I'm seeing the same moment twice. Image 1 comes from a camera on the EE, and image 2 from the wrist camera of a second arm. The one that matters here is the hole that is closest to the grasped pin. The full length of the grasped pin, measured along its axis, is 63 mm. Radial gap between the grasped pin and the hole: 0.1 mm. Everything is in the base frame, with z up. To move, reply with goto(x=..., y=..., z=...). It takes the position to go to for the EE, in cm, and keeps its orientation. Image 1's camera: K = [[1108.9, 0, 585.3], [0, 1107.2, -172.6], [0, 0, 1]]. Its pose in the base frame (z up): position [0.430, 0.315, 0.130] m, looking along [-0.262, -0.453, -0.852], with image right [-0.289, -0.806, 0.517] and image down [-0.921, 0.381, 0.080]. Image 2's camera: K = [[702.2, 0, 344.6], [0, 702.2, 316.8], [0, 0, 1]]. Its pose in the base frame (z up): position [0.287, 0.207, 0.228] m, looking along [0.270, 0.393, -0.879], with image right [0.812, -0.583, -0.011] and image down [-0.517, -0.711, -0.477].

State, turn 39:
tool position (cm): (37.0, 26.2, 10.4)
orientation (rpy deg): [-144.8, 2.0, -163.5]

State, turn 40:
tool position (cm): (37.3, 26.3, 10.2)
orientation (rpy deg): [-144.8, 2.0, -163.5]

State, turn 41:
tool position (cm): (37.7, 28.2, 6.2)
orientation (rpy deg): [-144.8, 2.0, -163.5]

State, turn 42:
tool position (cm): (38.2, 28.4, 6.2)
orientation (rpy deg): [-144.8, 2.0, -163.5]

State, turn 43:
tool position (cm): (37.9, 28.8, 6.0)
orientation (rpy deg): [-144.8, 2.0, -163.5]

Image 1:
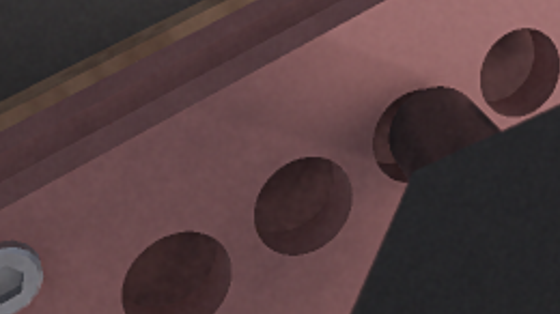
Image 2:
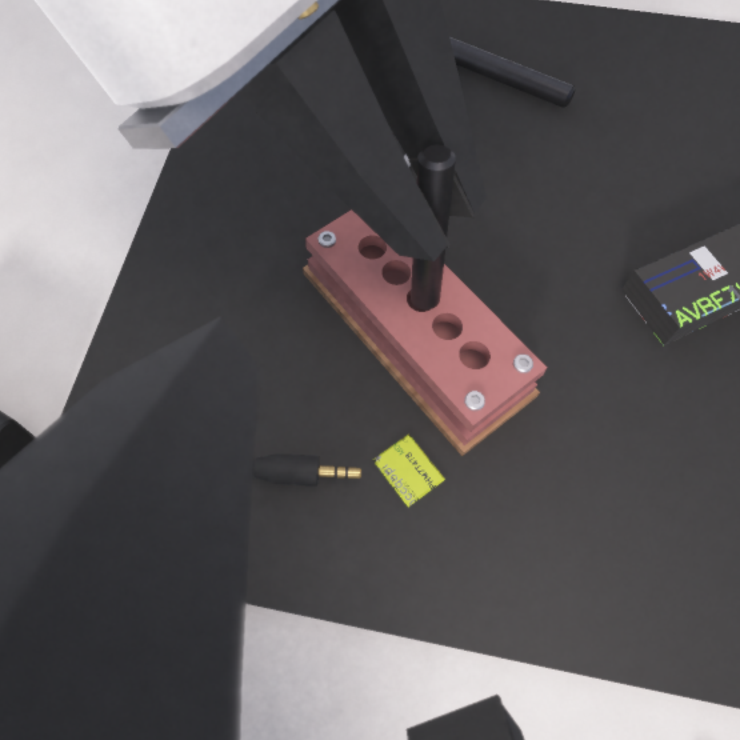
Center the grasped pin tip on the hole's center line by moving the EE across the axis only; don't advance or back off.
goto(x=37.9, y=28.9, z=6.0)
